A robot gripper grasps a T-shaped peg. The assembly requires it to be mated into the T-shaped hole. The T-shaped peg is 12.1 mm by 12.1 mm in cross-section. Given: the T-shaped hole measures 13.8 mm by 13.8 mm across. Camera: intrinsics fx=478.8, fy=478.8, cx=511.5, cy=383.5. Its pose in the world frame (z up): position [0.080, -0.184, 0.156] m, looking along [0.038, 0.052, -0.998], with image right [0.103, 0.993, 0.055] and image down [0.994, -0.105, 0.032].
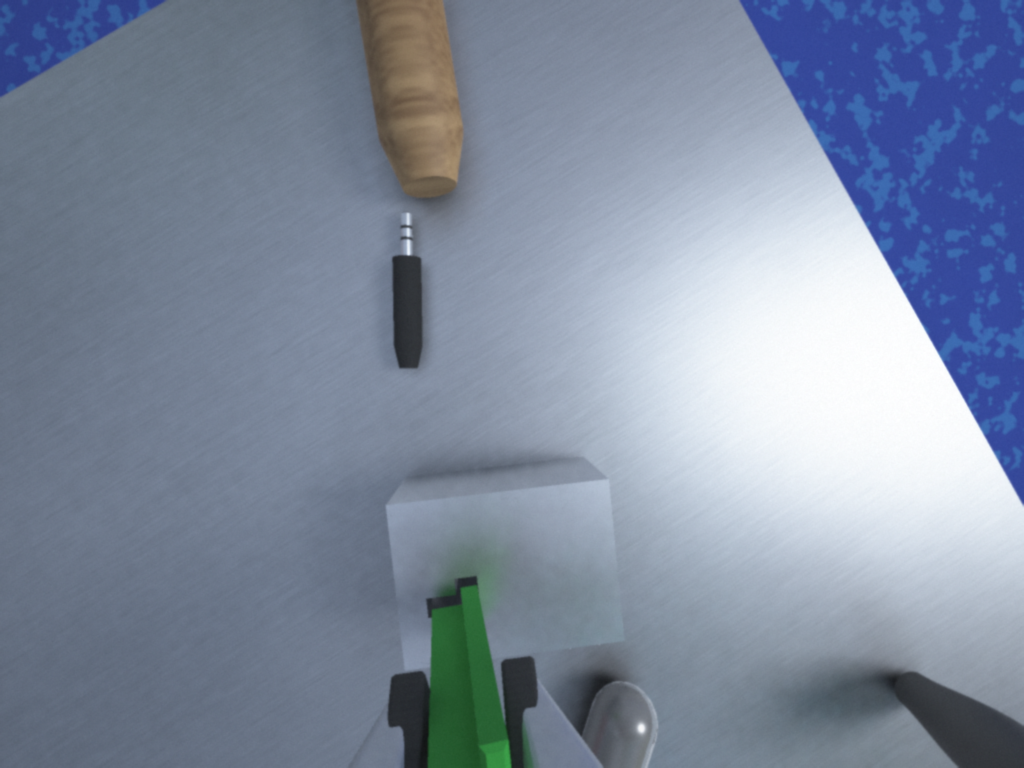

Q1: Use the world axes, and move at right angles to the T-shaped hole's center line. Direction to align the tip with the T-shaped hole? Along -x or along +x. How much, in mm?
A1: 1.2 mm -x
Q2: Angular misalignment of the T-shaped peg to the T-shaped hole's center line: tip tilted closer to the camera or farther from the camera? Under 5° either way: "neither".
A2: neither
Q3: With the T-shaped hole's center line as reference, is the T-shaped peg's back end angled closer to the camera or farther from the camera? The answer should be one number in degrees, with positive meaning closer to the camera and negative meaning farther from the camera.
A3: +3
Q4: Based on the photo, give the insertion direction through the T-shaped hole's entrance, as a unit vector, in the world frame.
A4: [0.00, 0.00, -1.00]
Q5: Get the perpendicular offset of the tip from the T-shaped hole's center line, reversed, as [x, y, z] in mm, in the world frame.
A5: [-1.2, -0.6, 0.0]
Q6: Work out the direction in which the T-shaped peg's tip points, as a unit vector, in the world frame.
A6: [0.03, -0.10, -0.99]
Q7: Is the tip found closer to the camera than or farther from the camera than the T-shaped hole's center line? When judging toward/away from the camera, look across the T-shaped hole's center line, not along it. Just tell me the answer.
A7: Farther
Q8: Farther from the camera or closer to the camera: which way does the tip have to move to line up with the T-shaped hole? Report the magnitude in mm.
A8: 1.1 mm closer
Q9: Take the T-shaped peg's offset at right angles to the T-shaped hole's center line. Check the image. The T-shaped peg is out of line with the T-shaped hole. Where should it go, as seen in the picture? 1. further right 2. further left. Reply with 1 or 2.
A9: 2
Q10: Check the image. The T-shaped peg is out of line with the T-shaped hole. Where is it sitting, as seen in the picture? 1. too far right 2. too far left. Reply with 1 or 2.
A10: 1
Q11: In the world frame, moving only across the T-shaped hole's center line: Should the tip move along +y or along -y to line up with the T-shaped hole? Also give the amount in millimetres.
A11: 0.6 mm -y
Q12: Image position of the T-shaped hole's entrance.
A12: [453, 604]
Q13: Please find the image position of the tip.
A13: [456, 610]
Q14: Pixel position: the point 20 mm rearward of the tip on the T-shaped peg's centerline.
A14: [459, 652]
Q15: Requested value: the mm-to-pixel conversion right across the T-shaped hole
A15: 3.8
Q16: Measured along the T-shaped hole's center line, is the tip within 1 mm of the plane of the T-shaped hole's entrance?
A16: Yes
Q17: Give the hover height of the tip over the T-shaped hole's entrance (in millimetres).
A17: 0.8
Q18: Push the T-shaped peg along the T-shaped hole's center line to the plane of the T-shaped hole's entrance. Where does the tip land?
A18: [456, 609]
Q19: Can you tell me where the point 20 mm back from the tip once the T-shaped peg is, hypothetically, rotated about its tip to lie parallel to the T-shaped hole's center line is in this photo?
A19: [450, 657]
